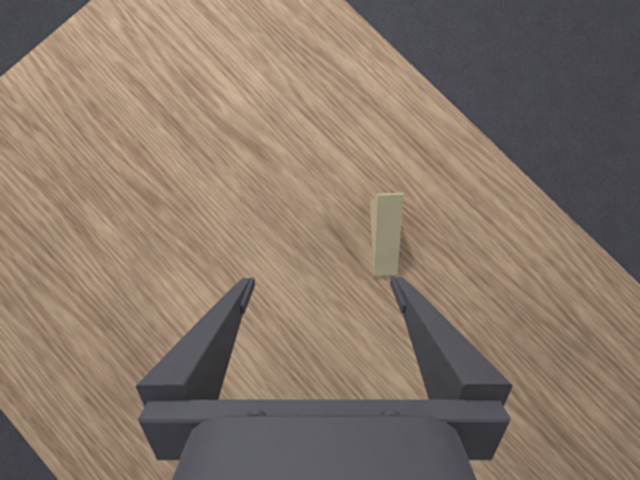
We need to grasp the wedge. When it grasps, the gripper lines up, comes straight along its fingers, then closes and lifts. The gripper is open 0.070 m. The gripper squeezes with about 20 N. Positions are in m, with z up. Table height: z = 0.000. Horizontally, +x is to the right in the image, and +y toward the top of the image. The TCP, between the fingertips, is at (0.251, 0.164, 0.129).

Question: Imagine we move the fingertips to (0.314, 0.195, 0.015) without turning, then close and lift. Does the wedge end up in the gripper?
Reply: Yes.
